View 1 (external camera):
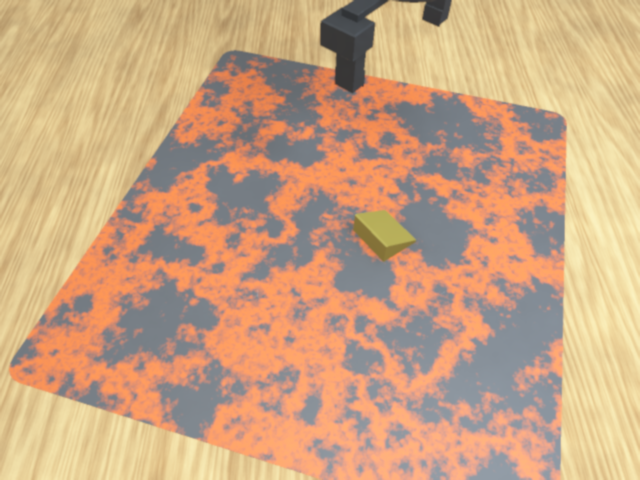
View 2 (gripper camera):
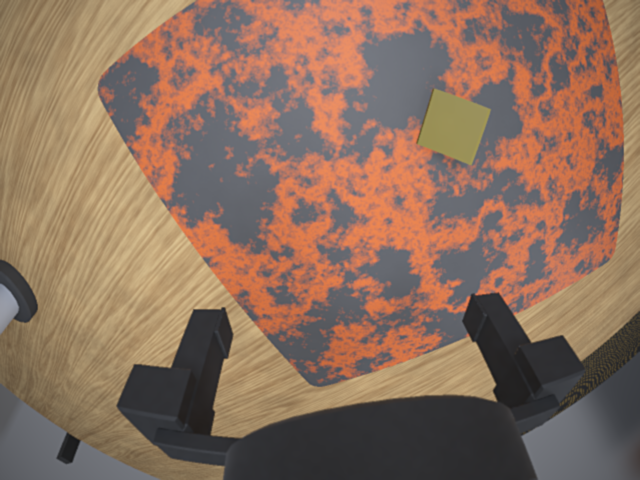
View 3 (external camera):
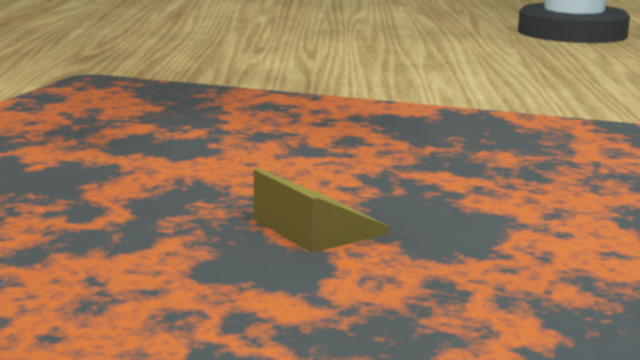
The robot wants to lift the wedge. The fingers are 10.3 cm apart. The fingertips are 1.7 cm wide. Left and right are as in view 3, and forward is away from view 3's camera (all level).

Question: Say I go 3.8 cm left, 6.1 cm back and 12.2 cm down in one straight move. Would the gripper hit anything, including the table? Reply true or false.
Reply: true
